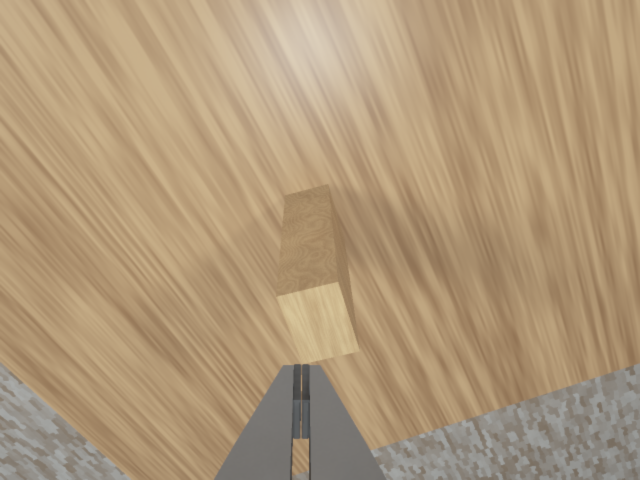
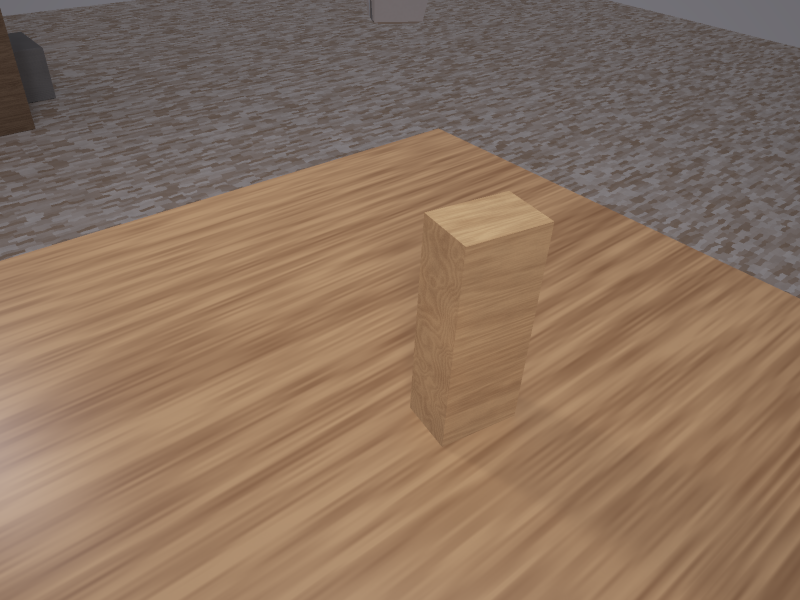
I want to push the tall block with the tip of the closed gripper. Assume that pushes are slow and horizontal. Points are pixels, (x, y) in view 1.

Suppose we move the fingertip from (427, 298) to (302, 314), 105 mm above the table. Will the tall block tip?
Yes.

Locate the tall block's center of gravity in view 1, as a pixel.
(317, 262)
